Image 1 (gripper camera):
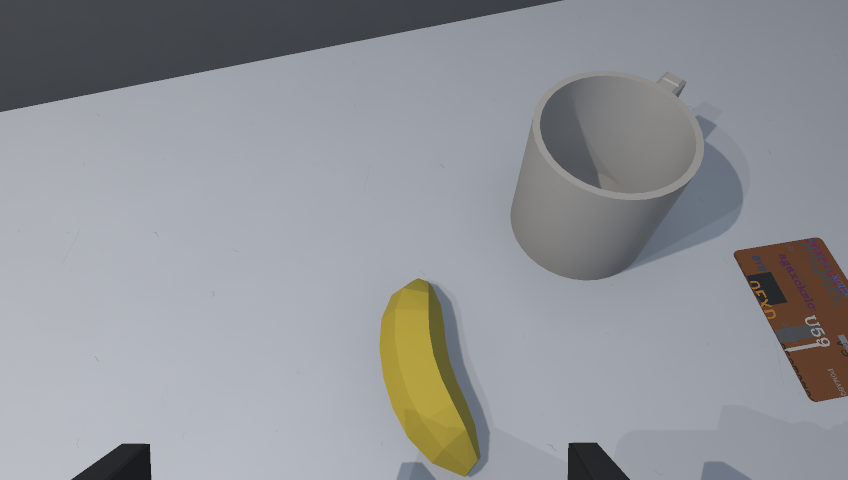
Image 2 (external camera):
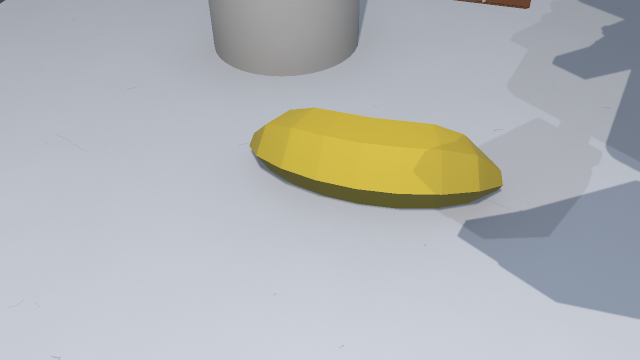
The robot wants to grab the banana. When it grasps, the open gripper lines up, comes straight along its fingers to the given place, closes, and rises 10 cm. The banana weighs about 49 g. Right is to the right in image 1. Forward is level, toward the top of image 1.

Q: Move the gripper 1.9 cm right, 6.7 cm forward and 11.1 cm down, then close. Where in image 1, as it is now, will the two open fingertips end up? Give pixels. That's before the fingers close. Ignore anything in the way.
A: (323, 359) and (538, 358)

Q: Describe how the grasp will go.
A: It's held firmly, and lifts cleanly.
